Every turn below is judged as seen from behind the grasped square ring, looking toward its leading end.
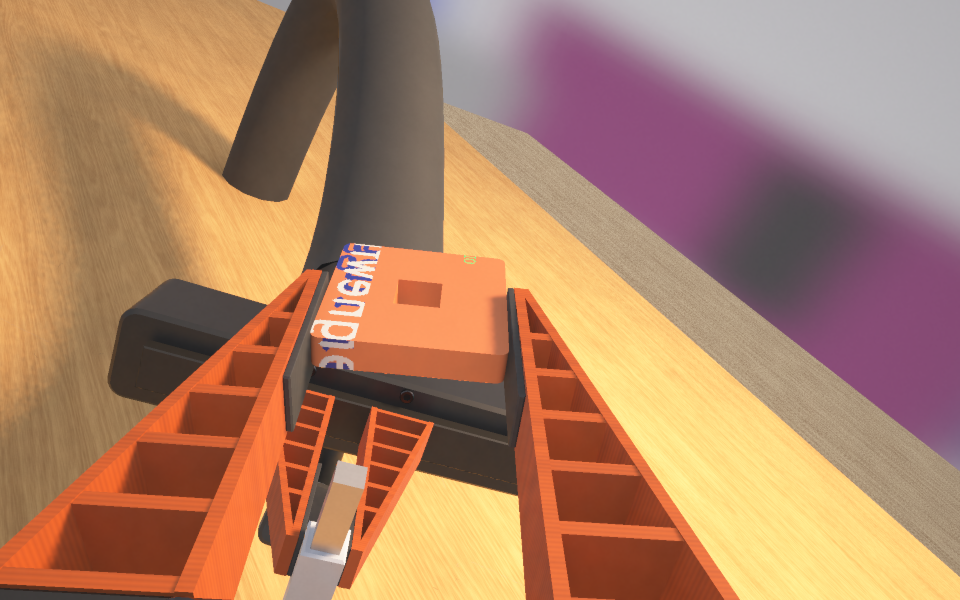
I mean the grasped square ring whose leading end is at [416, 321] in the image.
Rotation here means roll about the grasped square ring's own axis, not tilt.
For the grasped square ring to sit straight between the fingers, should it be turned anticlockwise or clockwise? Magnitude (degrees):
1° anticlockwise

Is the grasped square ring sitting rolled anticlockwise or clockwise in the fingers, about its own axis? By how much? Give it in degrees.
1° clockwise
